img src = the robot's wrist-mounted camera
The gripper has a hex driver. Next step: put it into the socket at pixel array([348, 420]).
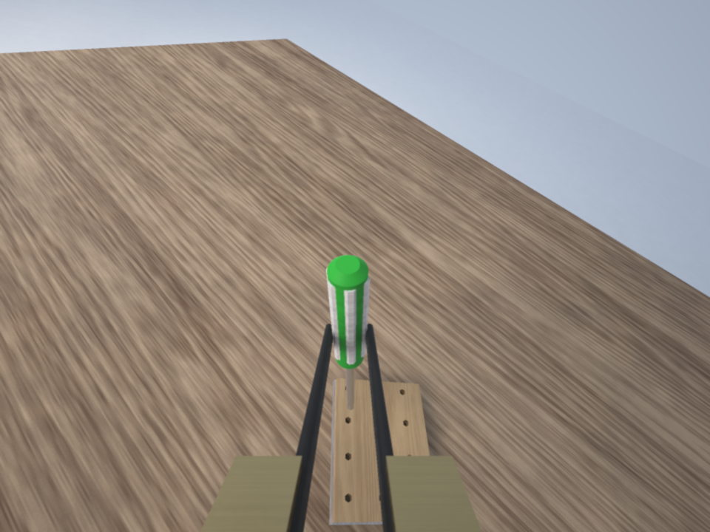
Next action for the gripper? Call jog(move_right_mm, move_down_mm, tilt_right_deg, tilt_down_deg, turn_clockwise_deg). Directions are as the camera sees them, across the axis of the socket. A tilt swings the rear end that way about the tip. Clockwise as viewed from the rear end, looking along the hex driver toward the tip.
jog(8.2, -3.5, 13, 1, -1)
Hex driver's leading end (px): [350, 406]
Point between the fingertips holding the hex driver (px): [349, 333]
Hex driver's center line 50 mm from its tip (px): [350, 377]
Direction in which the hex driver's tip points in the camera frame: [0.00, 0.66, 0.75]
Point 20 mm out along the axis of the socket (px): [353, 412]
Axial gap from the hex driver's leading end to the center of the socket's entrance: 45.2 mm
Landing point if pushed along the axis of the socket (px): [337, 424]
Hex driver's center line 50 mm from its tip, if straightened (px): [370, 379]
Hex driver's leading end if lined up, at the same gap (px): [362, 402]
